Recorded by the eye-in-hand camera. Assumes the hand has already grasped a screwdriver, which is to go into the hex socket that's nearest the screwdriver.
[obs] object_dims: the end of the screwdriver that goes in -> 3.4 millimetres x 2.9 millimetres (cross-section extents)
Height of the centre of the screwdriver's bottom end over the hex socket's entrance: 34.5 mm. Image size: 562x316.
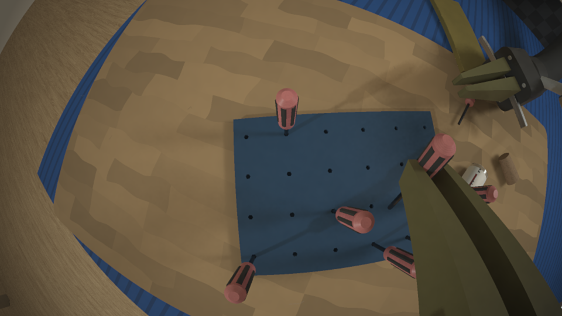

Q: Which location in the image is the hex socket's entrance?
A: (371, 206)
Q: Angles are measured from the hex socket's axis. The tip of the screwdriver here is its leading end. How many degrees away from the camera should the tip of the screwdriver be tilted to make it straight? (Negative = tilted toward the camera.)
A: -9°
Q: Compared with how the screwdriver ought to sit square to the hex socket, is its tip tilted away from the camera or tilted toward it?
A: Away from the camera
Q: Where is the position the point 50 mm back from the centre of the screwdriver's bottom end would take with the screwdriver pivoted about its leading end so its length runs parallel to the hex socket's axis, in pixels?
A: (431, 212)
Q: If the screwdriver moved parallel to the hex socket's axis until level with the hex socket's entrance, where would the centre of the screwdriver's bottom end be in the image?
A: (371, 205)
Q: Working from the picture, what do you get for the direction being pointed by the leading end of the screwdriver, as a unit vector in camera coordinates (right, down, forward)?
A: [0.08, 0.53, 0.85]
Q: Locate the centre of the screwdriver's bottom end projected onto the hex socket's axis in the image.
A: (389, 208)
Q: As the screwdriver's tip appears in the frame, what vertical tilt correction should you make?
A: Tip tilted up
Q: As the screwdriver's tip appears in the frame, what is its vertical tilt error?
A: Tip tilted down
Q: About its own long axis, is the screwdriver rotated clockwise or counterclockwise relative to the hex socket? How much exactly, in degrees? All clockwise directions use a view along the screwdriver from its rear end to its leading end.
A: Hard to tell from this view: probably between 23° clockwise and 41° counterclockwise. I'd look again from closer, or from another side.
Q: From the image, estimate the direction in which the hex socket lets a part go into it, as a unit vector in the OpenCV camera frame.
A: [0.00, 0.16, 0.99]
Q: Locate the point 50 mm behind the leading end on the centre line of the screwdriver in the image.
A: (419, 175)
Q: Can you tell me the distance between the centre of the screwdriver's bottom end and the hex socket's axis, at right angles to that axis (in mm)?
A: 0.6 mm
